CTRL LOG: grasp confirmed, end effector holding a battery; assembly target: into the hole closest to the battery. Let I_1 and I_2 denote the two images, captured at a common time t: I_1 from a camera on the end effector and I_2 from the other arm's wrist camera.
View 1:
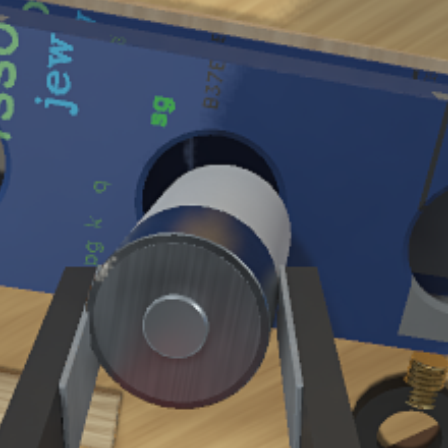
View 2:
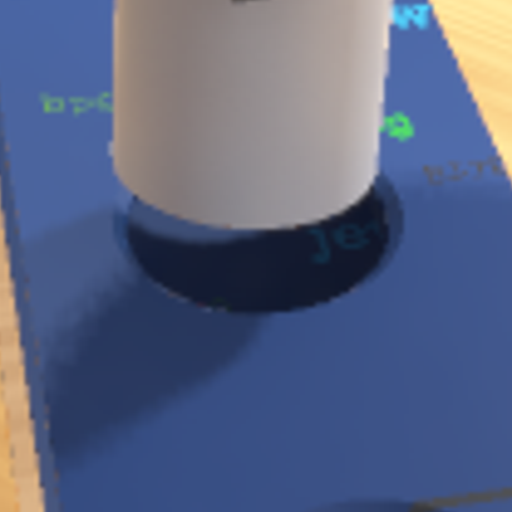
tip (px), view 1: [221, 233]
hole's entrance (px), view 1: [210, 204]
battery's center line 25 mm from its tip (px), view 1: [202, 272]
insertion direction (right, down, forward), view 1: [0.00, -0.43, 0.90]
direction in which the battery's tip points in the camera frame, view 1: [0.12, -0.35, 0.93]
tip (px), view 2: [244, 160]
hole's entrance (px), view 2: [258, 214]
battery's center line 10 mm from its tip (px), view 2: [249, 72]
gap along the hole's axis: 9.6 mm
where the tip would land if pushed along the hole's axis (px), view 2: [243, 233]
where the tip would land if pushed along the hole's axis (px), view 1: [221, 216]
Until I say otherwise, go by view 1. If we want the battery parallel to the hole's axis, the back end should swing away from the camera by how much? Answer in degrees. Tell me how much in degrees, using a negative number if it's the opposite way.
5
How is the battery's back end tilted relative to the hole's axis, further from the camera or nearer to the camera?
nearer
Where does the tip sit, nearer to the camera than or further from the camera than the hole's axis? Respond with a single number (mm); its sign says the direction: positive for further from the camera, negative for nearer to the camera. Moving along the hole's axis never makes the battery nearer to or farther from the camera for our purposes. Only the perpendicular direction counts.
2.4
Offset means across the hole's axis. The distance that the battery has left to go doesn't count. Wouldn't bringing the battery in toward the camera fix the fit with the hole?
Yes
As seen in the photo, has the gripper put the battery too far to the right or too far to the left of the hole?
It has put it too far to the right.
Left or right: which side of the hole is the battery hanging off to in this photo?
right
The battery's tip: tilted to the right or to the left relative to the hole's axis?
right
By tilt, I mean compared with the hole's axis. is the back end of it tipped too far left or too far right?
left
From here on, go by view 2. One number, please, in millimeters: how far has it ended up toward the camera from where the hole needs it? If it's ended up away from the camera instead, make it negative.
+2.9 mm
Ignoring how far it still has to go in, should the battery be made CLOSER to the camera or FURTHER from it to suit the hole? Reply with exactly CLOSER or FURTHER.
FURTHER
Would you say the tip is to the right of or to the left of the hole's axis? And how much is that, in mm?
1.5 mm left
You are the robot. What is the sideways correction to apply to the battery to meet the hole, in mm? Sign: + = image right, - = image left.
+1.5 mm
